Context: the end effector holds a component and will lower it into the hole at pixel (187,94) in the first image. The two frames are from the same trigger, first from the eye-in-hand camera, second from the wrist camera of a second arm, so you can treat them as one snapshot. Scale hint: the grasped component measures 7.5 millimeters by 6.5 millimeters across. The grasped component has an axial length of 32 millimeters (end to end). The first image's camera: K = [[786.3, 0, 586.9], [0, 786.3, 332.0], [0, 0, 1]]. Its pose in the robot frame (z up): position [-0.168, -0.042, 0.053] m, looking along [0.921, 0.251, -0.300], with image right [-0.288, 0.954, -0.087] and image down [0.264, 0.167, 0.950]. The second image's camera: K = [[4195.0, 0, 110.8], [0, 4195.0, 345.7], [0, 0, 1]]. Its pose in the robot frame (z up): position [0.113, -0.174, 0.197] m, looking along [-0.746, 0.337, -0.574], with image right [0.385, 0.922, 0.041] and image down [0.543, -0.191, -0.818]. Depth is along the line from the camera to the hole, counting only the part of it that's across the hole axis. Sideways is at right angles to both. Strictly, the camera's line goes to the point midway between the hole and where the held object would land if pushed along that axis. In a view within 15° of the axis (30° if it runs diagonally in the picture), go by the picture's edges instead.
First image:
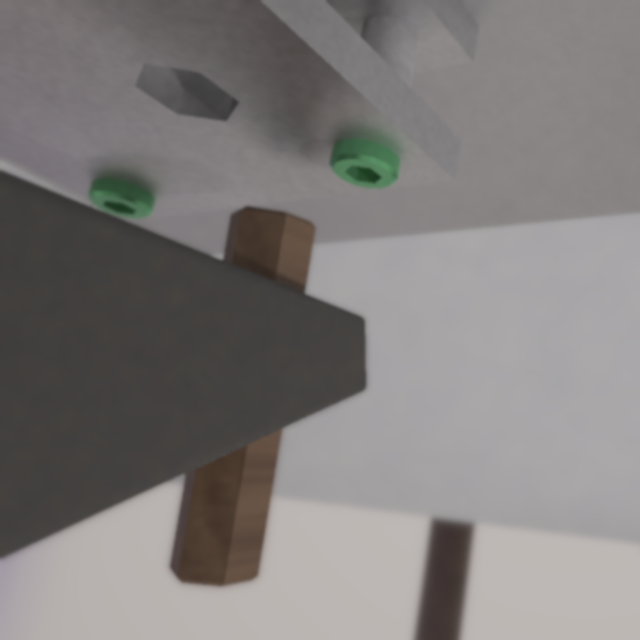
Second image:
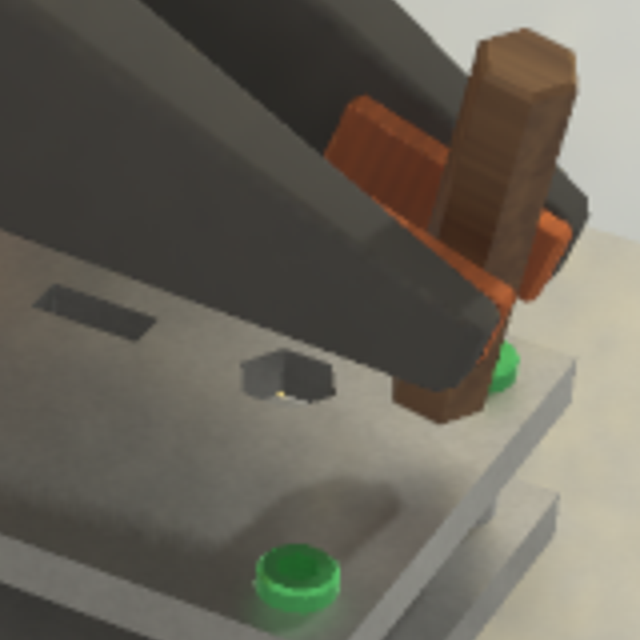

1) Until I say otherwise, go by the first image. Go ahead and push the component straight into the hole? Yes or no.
No. Swing the component's rear end 3.6° left and 11.7° closer to the camera, pivoting on its tip. Shift the component 8 mm left and 9 mm closer to the camera. Then slide it straight in.
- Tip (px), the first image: (274, 215)
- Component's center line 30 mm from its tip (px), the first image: (216, 554)
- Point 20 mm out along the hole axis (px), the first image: (118, 341)
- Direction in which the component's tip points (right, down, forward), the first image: [0.13, -0.99, 0.09]
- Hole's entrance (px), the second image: (287, 378)
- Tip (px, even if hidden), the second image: (435, 391)
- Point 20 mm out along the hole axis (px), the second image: (306, 146)
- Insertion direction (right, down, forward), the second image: [-0.04, 0.82, 0.57]
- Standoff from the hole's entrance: 4 mm
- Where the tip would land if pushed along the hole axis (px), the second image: (430, 440)
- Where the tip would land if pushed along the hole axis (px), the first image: (284, 172)

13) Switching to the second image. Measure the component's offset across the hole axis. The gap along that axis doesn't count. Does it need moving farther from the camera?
Yes.

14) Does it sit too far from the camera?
No.
